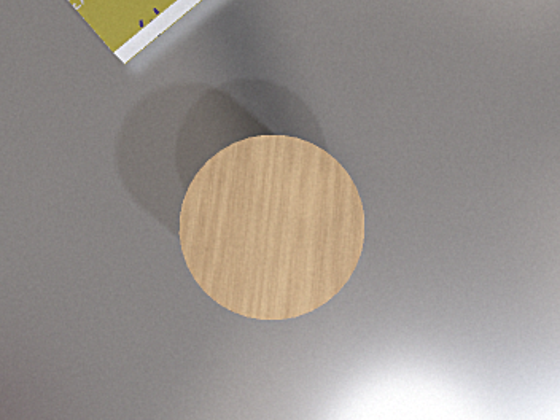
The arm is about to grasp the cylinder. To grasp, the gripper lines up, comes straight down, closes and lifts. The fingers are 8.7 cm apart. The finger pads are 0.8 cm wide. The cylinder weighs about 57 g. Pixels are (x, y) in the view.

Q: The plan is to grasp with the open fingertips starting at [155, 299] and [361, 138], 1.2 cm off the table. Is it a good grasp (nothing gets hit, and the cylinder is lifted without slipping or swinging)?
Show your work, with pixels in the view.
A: Way in: clear.
The fingers overlap it by 3.9 cm from their tips.
Width at the pads: 4.7 cm
Once gripped, the pads press on it about 10° from head-on.
Weight: about 57 g
Center of mass: [279, 230], 0.9 cm horizontally from the middle of where it's gripped
The pads can hold that.
Answer: Yes.
